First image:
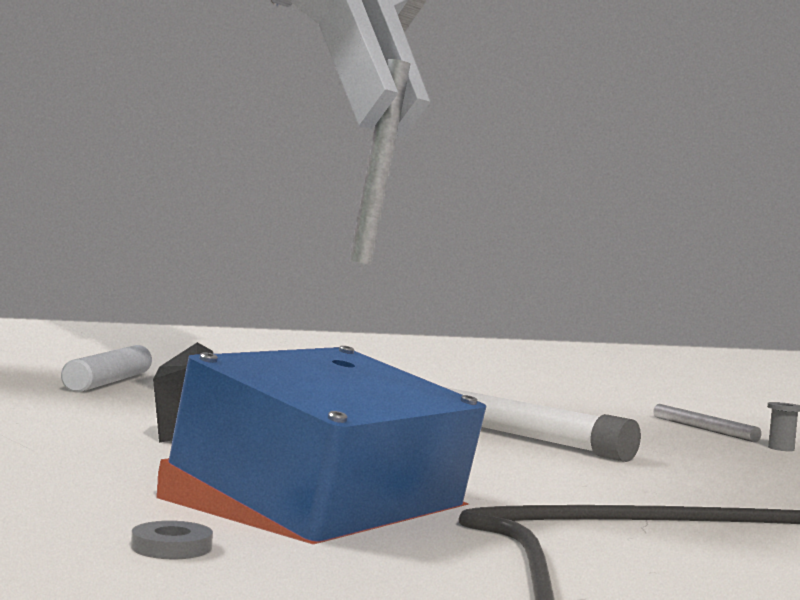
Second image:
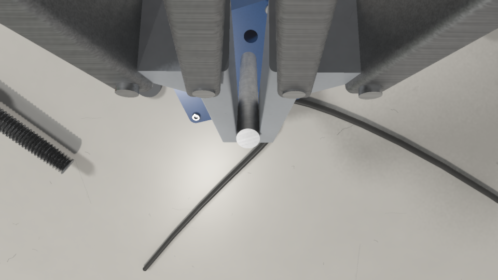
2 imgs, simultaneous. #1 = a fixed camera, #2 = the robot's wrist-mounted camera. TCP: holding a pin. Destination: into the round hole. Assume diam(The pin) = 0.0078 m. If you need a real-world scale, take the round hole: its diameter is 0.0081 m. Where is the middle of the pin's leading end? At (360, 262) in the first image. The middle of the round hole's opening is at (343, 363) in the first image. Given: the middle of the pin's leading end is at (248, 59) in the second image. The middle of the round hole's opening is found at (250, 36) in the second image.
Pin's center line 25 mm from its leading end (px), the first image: (374, 189)
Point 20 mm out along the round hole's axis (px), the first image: (356, 307)
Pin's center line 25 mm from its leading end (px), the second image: (248, 81)
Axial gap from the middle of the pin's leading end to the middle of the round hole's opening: 0.035 m
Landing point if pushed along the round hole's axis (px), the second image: (251, 30)
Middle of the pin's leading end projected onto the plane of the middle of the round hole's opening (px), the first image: (338, 360)

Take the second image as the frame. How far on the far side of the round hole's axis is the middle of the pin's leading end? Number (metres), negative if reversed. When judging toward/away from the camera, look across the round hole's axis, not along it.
-0.004

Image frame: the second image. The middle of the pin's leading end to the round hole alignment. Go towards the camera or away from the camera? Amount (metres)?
0.004 m away

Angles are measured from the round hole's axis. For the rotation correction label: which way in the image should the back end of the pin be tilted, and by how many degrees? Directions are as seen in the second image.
Left, 2°

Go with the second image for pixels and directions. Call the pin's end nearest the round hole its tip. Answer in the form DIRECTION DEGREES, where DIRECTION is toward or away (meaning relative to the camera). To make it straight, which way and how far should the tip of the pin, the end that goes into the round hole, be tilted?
toward 6

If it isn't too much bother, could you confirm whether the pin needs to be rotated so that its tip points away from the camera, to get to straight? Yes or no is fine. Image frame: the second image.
No
